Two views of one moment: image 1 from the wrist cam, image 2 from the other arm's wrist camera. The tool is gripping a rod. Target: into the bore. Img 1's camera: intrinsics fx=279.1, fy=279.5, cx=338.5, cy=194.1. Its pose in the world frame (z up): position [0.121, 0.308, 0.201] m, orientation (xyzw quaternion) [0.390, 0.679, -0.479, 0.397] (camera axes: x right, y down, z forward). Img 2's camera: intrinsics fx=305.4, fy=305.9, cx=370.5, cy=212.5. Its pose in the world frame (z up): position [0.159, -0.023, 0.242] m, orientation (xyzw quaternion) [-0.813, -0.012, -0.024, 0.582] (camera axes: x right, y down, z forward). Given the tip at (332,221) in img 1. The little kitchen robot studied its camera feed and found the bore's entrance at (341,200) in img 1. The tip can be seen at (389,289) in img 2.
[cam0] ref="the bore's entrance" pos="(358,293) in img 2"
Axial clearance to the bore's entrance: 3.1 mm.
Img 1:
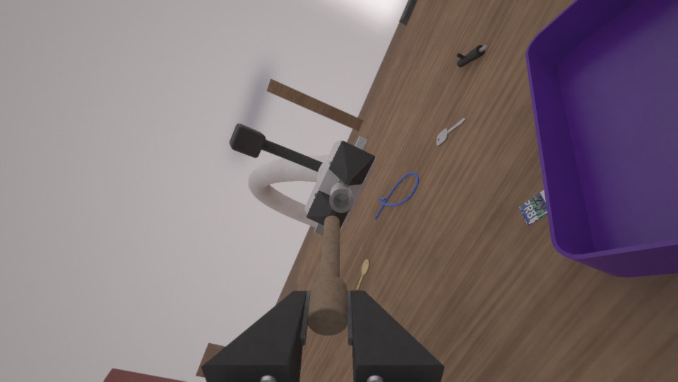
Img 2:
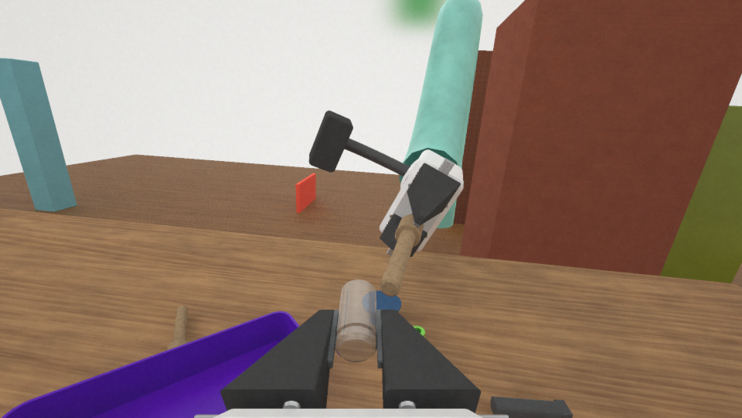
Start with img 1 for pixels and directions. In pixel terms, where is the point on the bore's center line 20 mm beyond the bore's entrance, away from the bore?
(341,207)

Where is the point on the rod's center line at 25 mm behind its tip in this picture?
(331,241)

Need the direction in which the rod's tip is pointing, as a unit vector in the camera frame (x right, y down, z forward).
[0.00, -0.45, 0.89]

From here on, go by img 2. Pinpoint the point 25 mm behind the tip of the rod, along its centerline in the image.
(397,265)

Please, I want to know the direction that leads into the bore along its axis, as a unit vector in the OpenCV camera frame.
[0.00, 0.47, -0.88]

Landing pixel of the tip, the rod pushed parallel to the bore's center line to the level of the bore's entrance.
(389,293)

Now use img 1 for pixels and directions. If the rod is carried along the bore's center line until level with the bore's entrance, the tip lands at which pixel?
(332,219)

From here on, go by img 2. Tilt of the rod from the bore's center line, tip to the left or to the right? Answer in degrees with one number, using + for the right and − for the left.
-15

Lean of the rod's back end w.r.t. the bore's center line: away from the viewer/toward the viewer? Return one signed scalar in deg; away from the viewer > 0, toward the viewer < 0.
7

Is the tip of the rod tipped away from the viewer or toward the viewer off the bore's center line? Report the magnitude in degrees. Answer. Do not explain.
7 degrees toward

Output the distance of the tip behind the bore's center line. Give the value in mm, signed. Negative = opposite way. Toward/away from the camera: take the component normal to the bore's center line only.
0.3

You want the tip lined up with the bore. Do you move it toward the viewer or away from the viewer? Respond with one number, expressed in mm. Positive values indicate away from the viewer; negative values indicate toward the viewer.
-0.3

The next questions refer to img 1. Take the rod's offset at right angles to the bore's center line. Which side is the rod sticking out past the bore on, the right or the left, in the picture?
left

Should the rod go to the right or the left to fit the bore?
It should go to the right.
